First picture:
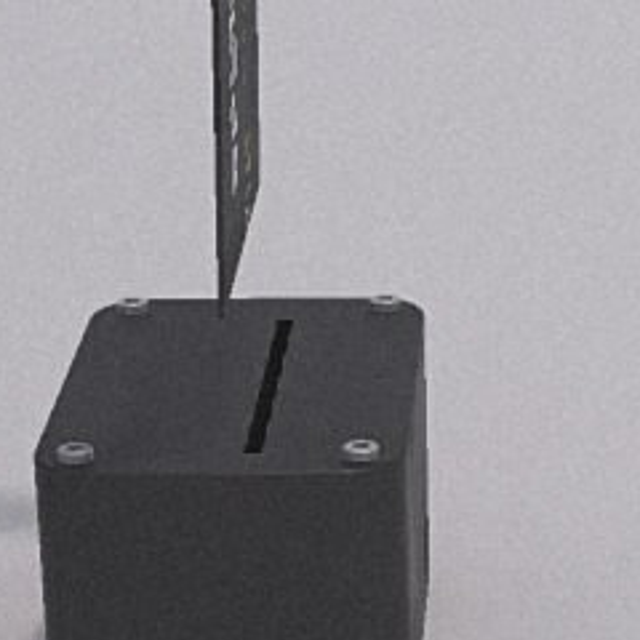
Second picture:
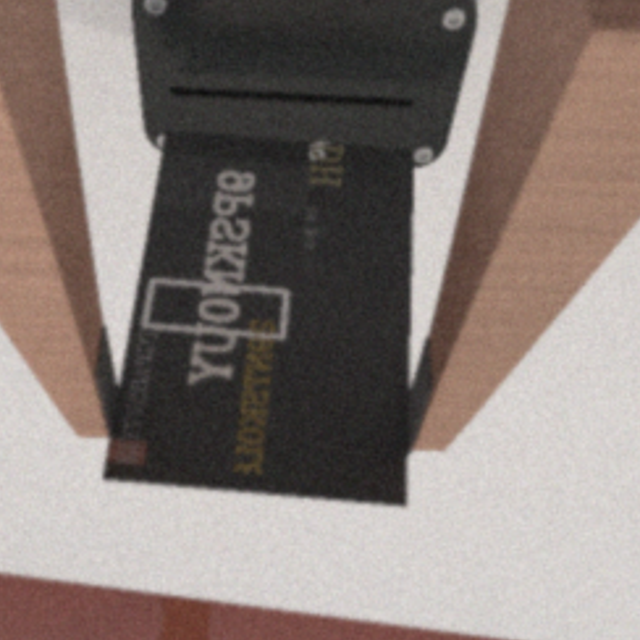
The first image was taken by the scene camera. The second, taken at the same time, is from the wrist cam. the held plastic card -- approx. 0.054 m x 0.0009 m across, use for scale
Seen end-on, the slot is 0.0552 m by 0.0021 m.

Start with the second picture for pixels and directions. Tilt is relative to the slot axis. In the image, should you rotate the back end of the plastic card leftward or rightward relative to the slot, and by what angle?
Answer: Rightward, 2°

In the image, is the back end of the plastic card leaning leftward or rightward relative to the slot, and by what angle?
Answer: Leftward, 2°

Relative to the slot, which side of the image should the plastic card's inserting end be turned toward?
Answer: Left

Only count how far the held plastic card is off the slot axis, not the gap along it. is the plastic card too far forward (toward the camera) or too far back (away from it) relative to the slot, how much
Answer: too far forward, 3 mm
